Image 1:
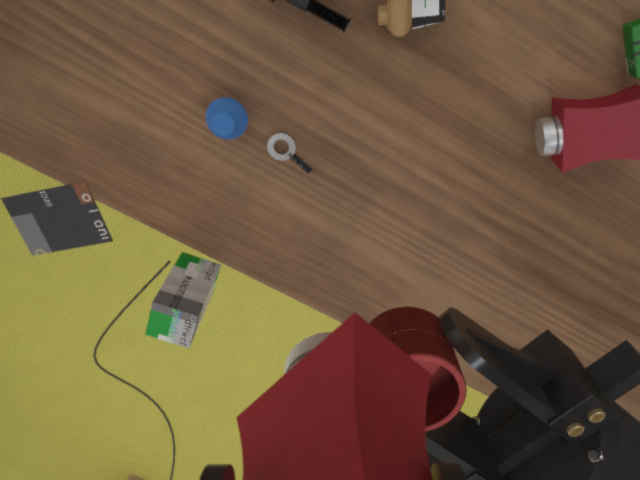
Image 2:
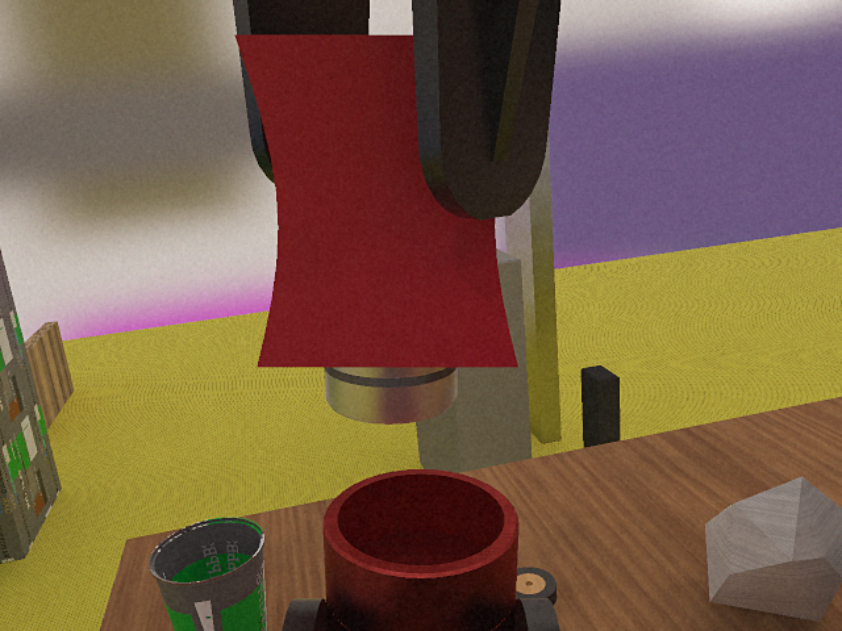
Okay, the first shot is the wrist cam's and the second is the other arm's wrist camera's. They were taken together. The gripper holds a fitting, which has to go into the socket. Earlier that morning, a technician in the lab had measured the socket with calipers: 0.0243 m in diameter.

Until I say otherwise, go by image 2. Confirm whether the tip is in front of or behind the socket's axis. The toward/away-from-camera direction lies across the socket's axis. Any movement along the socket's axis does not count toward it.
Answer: Behind
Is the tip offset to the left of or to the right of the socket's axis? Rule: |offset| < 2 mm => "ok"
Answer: Left
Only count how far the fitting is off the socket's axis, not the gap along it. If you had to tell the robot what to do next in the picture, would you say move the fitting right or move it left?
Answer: I'd say move it right.
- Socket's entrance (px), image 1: (415, 395)
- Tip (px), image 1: (331, 368)
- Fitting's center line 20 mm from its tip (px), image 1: (331, 425)
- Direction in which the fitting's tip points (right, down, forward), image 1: [0.01, -0.43, 0.90]
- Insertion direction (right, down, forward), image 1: [0.01, -0.43, 0.90]
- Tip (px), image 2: (391, 398)
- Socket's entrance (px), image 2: (420, 514)
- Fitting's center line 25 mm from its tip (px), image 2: (389, 262)
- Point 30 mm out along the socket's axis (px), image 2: (420, 317)
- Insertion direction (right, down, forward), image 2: [0.00, 0.96, 0.28]
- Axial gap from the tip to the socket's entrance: 6.8 mm
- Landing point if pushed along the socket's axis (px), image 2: (391, 432)
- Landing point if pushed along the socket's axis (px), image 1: (330, 351)
